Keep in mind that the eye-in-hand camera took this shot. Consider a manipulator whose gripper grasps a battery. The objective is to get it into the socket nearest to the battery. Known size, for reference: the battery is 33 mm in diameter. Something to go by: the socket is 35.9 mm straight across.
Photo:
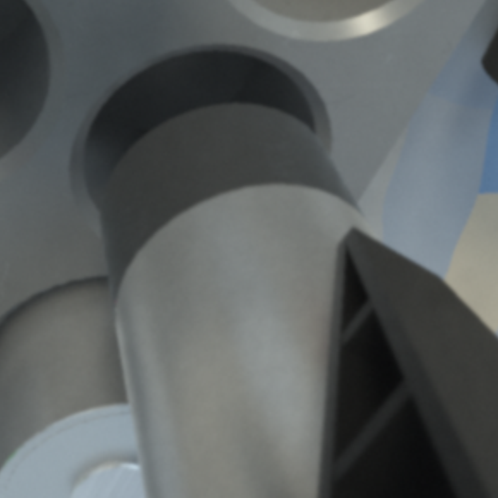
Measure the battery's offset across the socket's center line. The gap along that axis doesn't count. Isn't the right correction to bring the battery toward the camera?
No
